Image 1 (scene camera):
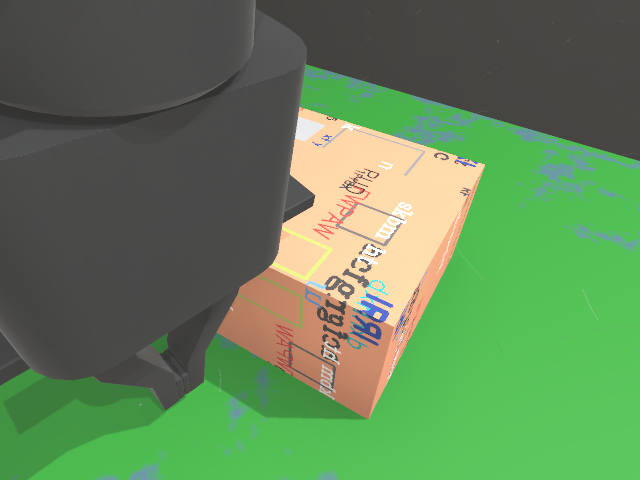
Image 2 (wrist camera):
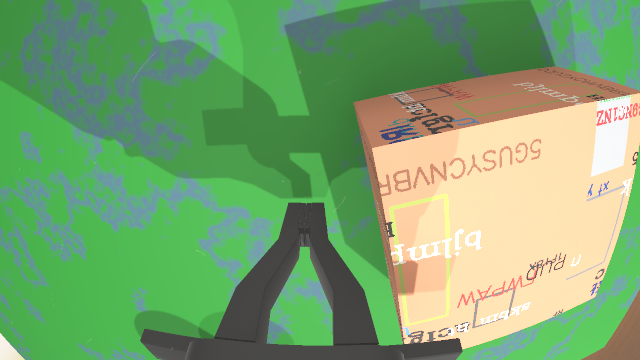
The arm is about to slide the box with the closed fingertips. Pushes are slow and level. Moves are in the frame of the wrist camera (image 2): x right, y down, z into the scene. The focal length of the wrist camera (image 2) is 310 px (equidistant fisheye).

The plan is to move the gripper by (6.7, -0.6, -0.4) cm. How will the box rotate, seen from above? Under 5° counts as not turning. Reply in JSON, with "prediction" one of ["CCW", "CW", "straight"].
{"prediction": "straight"}

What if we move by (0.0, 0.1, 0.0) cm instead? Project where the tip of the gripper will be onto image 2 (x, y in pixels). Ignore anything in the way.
(307, 215)
